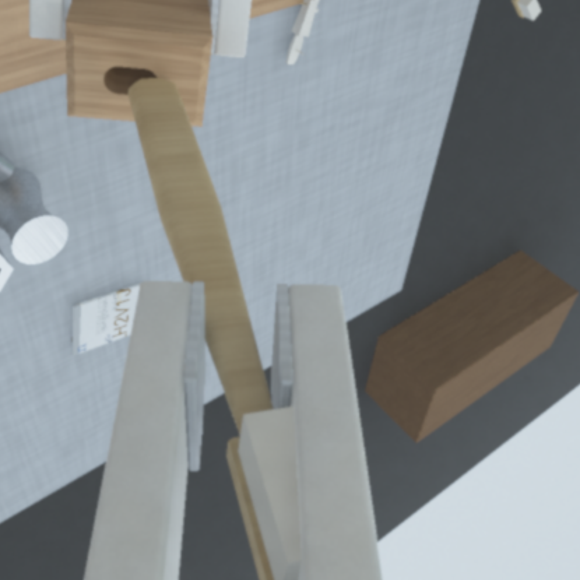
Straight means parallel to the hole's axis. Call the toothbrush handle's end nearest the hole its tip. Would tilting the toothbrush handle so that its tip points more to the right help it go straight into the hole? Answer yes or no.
yes
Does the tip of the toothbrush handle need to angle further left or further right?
Further right
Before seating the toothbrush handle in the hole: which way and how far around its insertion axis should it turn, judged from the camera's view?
clockwise 4°
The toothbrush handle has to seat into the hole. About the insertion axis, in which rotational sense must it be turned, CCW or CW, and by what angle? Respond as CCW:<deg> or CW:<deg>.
CW:4
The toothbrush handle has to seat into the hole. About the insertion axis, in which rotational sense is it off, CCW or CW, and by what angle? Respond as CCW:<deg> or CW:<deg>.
CCW:4
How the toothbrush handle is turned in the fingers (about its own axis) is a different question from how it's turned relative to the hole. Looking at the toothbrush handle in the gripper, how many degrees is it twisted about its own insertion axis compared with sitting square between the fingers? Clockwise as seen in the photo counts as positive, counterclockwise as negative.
4°
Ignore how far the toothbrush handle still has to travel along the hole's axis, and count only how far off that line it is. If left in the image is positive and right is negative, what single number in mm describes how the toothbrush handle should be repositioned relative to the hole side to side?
+5.2 mm
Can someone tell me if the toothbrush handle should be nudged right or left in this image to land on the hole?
It should be nudged left.
